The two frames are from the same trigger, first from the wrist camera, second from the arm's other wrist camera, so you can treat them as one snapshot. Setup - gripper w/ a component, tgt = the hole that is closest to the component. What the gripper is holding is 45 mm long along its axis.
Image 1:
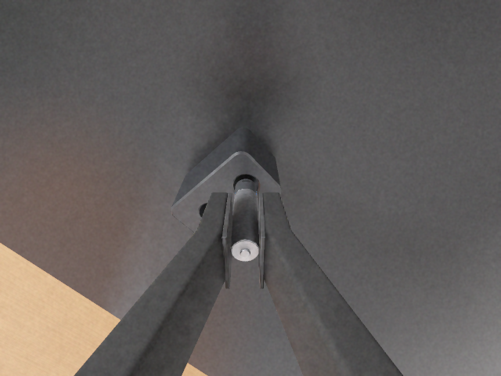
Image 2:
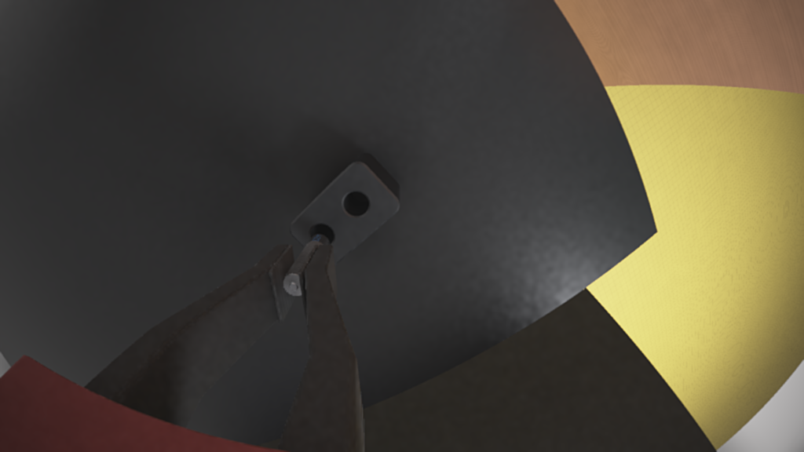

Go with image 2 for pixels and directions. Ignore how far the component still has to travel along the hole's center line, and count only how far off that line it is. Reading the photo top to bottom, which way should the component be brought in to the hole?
Toward the top

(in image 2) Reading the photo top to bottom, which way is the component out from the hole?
Toward the bottom

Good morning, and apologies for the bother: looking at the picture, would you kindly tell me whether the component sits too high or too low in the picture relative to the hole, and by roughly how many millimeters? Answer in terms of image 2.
Too low, by 2 mm
